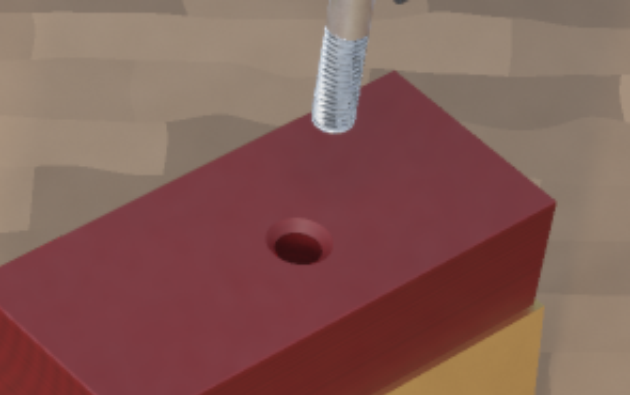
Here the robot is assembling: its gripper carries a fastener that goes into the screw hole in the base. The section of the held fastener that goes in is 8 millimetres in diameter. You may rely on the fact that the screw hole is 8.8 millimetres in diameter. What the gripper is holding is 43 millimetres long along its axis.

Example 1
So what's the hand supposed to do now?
Move the fastener 2.5 mm to the left and 1.0 mm toward the viewer. Then slide it straight in.
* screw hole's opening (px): (299, 241)
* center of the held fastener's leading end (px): (332, 120)
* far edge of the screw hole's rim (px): (302, 225)
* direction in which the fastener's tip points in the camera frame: [-0.12, 0.66, 0.75]
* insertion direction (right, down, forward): [-0.12, 0.66, 0.75]
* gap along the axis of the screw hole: 29.0 mm
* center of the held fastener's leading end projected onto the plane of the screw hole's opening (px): (313, 240)
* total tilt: 0°
